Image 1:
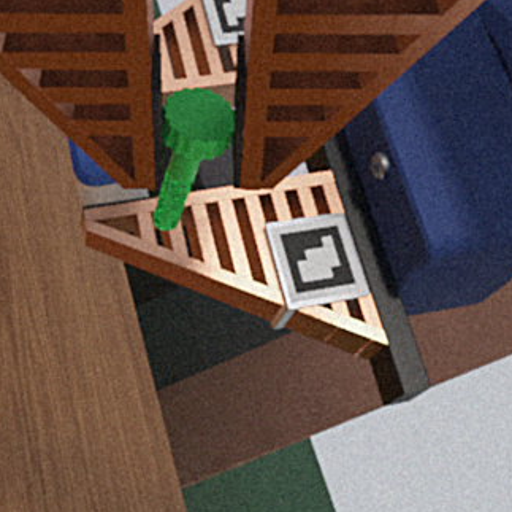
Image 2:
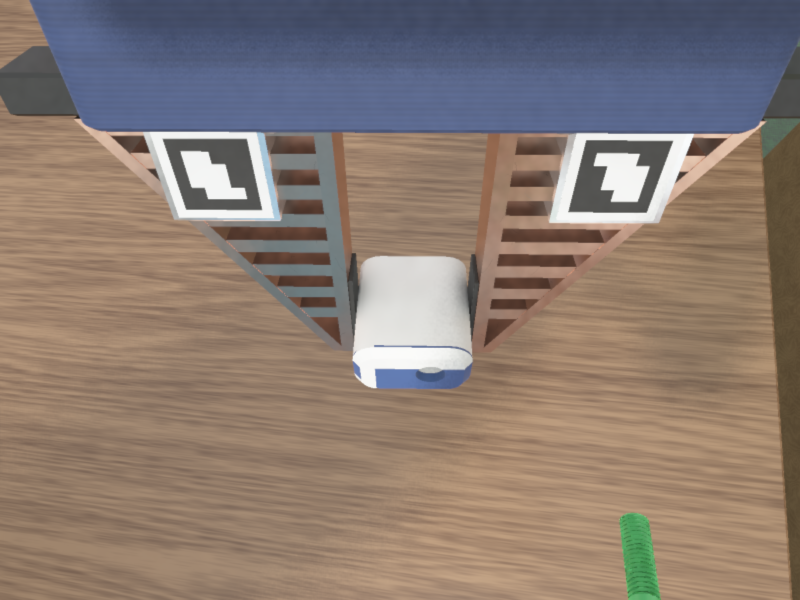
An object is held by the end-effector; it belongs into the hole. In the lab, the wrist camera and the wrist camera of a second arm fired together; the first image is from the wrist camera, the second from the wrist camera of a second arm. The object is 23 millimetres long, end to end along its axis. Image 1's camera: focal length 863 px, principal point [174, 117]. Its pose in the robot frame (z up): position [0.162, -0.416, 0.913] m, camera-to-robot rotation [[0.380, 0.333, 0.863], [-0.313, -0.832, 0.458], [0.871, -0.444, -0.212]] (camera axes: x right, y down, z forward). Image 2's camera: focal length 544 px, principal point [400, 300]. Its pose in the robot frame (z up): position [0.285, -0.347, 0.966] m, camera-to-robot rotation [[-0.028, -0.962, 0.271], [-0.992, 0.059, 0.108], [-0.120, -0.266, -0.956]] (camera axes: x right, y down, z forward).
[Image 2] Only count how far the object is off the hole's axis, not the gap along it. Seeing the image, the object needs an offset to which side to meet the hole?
The left

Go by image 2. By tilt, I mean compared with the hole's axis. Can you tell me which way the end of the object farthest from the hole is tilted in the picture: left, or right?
Left

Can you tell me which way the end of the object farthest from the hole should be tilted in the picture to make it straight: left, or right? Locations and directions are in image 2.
Right

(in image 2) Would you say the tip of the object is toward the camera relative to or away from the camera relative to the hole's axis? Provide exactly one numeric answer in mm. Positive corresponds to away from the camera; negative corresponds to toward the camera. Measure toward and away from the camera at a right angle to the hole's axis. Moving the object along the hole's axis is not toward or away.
-0.5

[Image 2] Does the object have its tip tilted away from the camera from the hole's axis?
Yes
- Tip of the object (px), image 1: [165, 220]
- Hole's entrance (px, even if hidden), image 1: [105, 143]
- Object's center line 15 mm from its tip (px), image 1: [187, 154]
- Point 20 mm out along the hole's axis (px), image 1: [94, 89]
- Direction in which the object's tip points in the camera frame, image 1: [-0.20, 0.67, 0.71]
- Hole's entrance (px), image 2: [430, 374]
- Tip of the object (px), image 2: [633, 520]
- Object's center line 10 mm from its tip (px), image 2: [643, 590]
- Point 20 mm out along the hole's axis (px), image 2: [432, 482]
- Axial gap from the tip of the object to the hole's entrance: 27.3 mm
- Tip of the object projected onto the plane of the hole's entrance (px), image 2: [595, 357]
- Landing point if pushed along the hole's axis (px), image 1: [169, 279]

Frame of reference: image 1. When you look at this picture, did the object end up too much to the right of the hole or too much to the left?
right

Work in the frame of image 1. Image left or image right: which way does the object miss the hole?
Image right
